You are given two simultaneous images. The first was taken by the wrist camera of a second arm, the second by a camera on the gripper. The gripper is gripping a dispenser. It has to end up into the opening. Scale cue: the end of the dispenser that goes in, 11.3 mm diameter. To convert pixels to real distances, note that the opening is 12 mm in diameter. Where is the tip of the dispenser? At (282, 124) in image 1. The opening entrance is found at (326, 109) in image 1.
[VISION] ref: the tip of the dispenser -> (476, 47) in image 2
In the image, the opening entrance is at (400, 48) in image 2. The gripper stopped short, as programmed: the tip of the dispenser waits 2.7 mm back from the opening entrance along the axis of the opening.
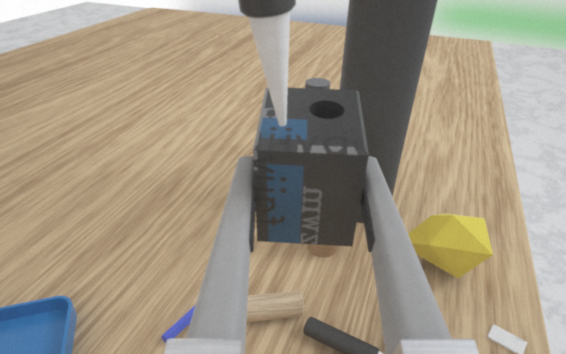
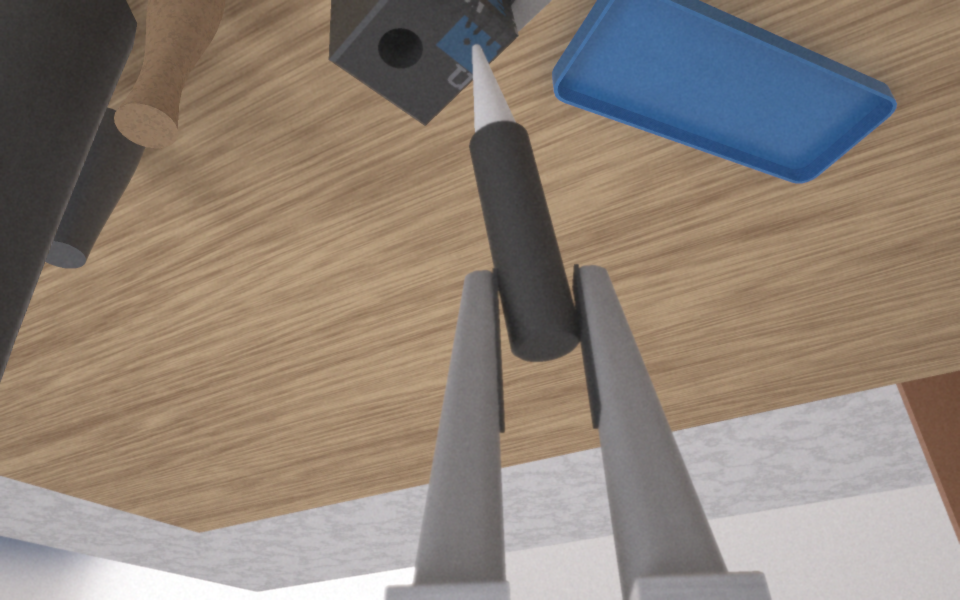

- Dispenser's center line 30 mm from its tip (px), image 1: (270, 25)
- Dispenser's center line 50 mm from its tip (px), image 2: (510, 191)
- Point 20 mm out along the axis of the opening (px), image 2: (403, 93)
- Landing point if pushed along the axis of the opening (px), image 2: (475, 42)
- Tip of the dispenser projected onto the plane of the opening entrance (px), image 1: (282, 131)

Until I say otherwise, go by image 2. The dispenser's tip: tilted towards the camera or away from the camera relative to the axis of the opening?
Towards

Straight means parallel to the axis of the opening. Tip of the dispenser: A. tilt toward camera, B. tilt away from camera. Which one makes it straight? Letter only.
B

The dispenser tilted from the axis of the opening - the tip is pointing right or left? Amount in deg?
Left, 2.4 deg

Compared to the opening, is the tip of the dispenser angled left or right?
Left.
